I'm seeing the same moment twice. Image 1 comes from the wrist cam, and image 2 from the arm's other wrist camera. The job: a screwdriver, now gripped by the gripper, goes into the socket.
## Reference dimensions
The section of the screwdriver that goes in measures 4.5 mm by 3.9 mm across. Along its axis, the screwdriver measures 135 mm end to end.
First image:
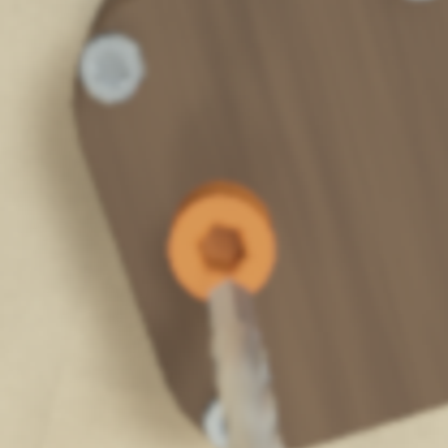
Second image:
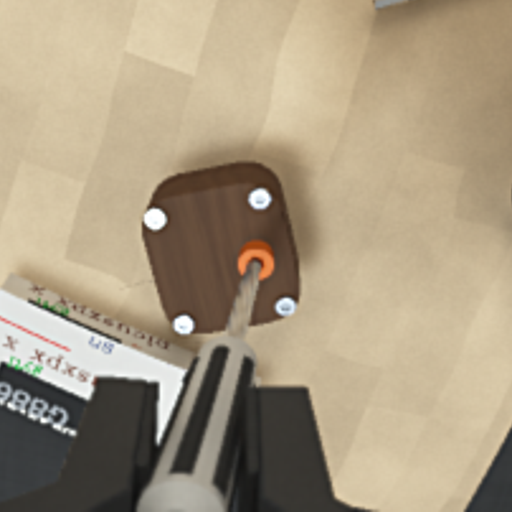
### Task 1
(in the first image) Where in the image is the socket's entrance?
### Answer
(222, 250)
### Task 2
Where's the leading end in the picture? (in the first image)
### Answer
(230, 300)
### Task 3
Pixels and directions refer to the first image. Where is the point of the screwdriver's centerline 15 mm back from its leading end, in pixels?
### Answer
(241, 369)
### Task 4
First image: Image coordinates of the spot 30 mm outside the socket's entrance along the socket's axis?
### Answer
(220, 339)
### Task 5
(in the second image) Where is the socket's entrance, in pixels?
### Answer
(256, 264)
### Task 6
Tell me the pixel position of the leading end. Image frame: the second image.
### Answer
(253, 267)
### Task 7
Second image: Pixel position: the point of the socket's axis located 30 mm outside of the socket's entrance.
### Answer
(253, 311)
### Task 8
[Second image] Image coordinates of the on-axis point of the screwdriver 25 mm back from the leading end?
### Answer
(246, 294)
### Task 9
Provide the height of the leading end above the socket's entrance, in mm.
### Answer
8
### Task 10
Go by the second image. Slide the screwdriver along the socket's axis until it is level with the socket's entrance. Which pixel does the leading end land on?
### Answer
(254, 256)
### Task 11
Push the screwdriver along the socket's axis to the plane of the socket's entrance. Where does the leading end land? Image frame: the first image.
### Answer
(230, 278)
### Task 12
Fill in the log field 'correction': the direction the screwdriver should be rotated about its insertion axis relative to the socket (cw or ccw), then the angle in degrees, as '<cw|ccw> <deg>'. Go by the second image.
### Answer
ccw 16
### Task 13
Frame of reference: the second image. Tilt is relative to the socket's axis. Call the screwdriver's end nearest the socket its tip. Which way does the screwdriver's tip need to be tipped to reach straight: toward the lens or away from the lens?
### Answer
Toward the lens, by 8°.
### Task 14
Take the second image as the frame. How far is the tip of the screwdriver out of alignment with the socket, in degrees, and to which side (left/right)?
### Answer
3 degrees, right
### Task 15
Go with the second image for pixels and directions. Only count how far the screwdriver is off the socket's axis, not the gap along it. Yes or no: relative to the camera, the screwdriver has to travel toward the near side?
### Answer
No
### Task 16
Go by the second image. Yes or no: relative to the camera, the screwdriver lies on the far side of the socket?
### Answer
No
